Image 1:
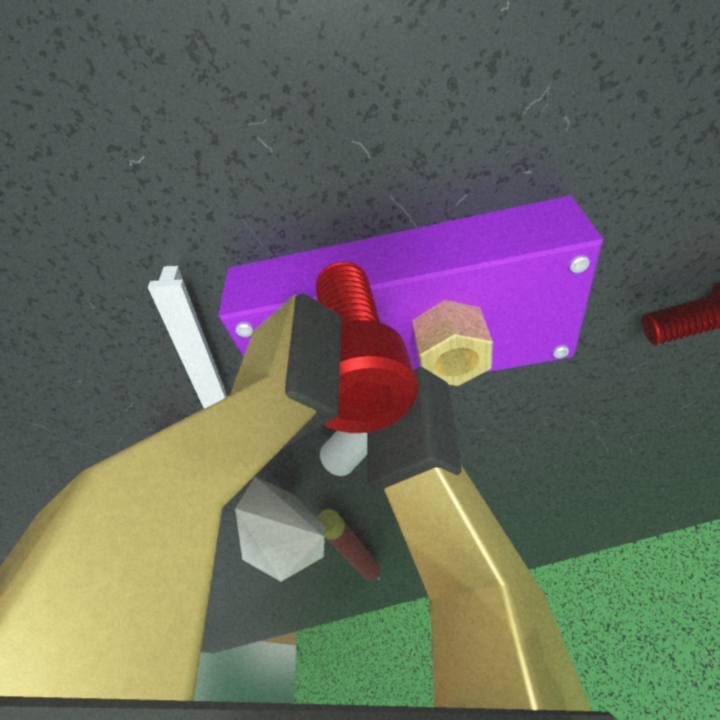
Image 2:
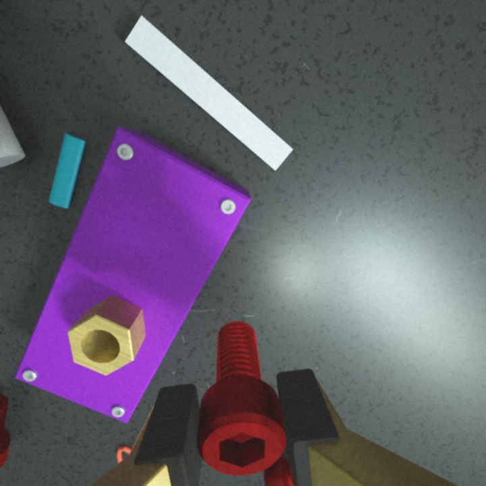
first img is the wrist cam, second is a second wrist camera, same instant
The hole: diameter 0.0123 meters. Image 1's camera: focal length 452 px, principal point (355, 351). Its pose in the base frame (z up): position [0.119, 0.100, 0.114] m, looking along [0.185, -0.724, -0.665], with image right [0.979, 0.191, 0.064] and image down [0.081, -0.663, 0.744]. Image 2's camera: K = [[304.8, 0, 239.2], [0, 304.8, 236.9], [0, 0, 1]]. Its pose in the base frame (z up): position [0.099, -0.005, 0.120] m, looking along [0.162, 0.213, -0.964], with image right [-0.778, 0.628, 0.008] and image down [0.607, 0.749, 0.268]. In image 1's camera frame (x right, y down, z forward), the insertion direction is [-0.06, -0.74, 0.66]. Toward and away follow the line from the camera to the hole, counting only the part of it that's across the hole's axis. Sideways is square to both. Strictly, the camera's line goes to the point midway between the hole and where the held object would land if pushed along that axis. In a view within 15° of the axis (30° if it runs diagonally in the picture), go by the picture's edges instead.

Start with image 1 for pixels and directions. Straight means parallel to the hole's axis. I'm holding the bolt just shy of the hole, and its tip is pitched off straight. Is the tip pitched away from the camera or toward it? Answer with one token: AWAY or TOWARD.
AWAY

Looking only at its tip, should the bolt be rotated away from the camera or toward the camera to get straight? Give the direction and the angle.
Toward the camera, 5°

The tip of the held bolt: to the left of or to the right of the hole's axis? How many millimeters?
left, 23.7 mm

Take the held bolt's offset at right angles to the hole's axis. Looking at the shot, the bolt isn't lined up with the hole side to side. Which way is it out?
Left

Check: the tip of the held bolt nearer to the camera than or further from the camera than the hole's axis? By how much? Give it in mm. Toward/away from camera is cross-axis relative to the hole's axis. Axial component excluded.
nearer, 36.1 mm
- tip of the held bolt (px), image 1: (341, 283)
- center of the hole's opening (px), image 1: (456, 362)
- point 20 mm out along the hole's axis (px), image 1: (474, 424)
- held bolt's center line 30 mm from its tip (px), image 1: (360, 381)
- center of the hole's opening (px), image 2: (100, 346)
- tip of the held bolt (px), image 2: (236, 335)
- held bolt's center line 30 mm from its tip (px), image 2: (240, 427)
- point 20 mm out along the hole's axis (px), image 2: (66, 395)
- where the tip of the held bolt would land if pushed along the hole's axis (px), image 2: (236, 334)
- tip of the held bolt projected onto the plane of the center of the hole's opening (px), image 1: (341, 281)

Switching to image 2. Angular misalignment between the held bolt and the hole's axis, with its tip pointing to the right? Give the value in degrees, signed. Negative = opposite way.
-4

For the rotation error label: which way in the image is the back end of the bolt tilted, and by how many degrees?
Right, 4°
